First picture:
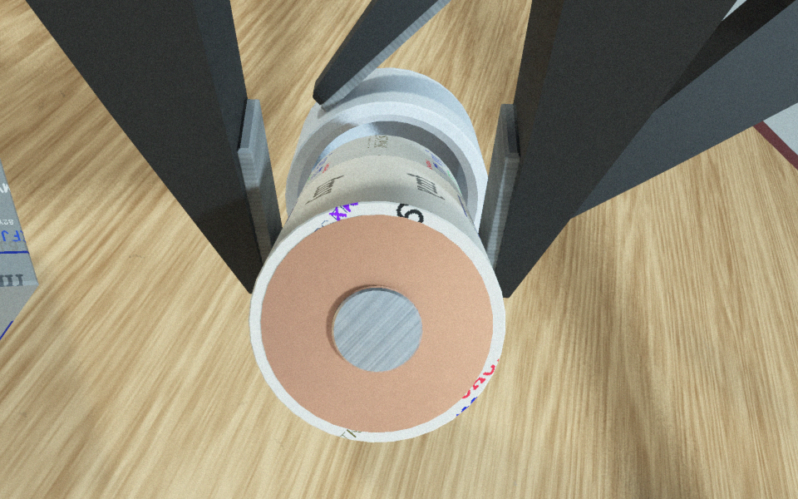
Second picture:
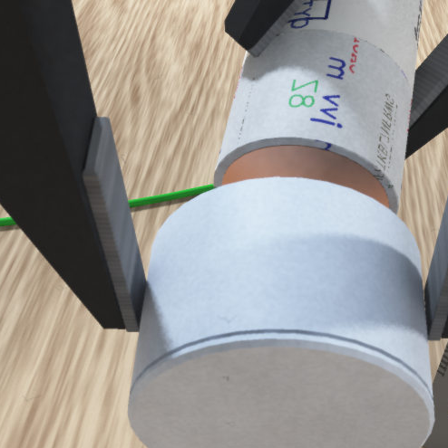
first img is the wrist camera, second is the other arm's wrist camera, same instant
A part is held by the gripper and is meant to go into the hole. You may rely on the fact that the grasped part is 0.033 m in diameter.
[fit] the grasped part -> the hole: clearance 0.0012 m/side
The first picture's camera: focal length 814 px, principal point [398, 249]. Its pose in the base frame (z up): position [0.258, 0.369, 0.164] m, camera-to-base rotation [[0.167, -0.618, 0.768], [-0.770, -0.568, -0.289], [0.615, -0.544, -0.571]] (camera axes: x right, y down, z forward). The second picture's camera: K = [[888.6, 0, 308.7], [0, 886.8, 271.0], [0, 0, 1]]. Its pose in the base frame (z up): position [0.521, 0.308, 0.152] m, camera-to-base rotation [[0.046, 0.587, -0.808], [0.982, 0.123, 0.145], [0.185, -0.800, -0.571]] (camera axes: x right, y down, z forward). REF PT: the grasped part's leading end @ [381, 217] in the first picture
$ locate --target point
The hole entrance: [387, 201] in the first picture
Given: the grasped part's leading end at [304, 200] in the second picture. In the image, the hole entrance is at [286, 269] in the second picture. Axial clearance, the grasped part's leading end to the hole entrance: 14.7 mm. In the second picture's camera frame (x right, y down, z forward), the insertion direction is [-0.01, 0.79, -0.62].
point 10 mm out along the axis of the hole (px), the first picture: [387, 220]
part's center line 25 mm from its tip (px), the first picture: [380, 251]
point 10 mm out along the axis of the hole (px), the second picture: [287, 224]
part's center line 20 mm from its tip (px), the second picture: [321, 114]
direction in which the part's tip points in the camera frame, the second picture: [-0.15, 0.84, -0.51]
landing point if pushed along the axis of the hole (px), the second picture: [304, 265]
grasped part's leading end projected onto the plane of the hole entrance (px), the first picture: [382, 189]

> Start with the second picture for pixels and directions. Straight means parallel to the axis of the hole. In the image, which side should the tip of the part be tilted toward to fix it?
Right

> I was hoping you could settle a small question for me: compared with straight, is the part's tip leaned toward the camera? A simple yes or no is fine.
No

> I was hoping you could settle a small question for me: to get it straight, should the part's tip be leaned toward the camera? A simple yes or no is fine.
Yes

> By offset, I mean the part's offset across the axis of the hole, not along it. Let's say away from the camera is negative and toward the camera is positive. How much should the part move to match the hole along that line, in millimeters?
-1.1 mm

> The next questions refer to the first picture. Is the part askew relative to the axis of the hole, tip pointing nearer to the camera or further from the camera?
further

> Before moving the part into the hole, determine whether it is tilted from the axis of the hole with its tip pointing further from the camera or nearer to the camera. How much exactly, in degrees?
11° further

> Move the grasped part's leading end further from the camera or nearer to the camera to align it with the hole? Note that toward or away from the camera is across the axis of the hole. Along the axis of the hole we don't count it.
further

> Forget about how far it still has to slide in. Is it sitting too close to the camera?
Yes
